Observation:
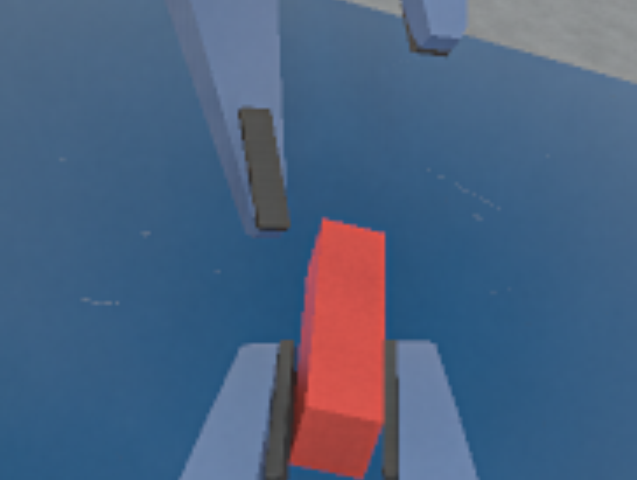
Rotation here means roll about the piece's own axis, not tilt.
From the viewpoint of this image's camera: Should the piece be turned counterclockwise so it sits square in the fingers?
yes
